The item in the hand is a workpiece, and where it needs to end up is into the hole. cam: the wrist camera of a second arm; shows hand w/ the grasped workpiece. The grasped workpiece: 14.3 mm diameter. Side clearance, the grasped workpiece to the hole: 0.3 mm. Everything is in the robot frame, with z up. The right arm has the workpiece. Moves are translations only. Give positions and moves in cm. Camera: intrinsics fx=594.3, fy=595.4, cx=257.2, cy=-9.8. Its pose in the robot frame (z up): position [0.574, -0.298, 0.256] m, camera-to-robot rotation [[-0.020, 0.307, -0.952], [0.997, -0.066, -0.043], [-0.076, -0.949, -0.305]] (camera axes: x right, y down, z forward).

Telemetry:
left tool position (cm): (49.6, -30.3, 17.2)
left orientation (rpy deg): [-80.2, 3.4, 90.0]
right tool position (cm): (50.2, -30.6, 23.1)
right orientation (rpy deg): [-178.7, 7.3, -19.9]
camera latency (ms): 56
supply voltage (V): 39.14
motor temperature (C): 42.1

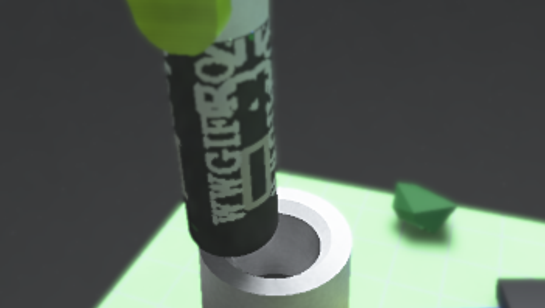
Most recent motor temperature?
42.1 C

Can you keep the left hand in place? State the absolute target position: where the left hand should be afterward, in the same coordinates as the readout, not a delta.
(49.6, -30.3, 17.2)

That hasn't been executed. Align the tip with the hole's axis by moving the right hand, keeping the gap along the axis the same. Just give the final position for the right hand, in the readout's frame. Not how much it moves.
(50.1, -30.0, 23.1)
